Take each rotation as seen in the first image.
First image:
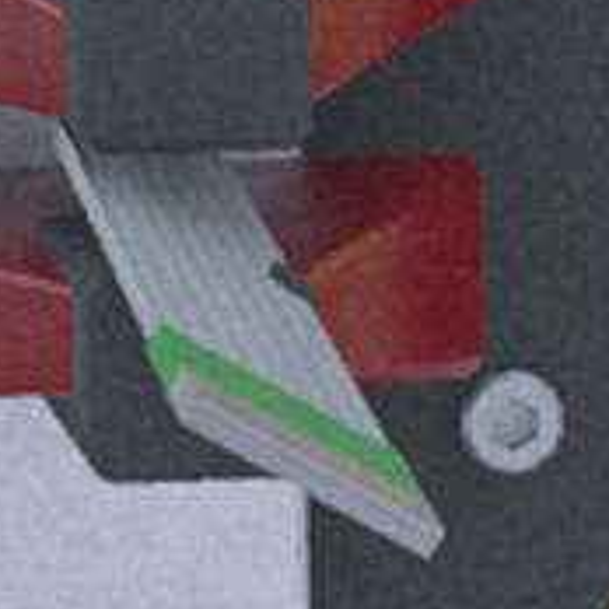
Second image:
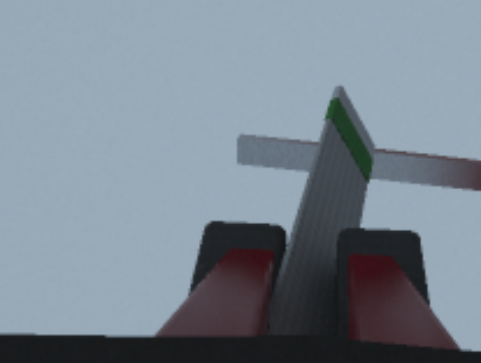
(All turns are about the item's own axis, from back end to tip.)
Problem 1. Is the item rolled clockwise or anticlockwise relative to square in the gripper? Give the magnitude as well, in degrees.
Clockwise, 31.3°
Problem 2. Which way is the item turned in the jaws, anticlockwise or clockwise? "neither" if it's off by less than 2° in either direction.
Clockwise
